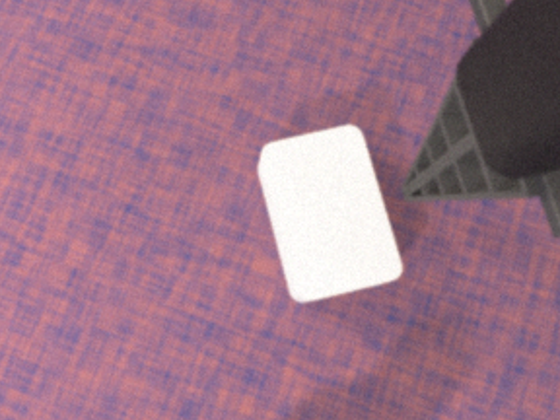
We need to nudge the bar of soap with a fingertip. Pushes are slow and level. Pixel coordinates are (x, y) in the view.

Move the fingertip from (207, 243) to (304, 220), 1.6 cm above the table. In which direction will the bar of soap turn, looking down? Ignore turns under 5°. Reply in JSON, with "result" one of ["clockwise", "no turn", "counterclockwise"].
{"result": "no turn"}

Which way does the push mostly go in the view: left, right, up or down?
right
